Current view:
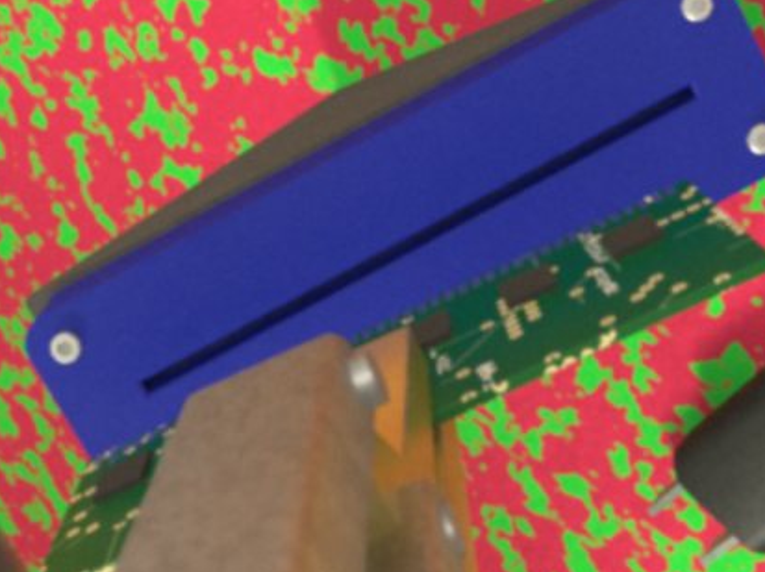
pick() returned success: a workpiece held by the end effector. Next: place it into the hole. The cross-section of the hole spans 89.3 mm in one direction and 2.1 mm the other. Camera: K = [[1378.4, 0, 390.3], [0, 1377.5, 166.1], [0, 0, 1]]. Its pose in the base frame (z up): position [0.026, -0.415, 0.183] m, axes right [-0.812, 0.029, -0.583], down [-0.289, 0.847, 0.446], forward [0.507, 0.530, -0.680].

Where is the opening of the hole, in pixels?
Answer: [418, 240]

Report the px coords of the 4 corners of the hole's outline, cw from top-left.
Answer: [150, 377], [681, 90], [687, 103], [158, 389]

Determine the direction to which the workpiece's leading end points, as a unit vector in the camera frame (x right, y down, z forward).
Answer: [-0.03, -0.20, 0.98]

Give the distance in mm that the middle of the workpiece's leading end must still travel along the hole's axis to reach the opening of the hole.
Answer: Can't tell exactly when looking along the axis: probably 2 to 23 mm. A side view would settle it.

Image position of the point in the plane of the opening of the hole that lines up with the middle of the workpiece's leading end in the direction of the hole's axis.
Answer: [379, 302]

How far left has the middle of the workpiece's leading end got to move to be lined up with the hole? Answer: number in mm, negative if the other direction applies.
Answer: -5.5

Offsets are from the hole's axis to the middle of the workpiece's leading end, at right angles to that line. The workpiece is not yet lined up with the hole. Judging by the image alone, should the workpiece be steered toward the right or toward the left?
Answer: Toward the right

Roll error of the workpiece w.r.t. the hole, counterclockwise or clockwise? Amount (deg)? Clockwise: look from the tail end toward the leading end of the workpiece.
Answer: clockwise, 2°

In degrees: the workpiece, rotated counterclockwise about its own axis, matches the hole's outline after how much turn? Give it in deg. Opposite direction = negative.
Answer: 2

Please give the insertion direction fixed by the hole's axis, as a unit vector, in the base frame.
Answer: [0.60, 0.39, -0.70]

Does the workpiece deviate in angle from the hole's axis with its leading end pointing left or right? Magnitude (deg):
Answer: right, 2°

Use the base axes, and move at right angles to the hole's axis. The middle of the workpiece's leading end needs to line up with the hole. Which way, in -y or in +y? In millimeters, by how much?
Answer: -y, 7.9 mm

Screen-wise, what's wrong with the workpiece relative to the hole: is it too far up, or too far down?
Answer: It's too far down on the screen.

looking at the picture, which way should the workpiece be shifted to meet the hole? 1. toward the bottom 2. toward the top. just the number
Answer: 2

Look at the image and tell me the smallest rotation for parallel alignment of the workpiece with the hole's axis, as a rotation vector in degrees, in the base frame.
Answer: [3, -2, 1]

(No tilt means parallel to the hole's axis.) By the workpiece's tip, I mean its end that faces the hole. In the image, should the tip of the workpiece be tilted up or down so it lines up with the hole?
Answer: down

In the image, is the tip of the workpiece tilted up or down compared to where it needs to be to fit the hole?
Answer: up
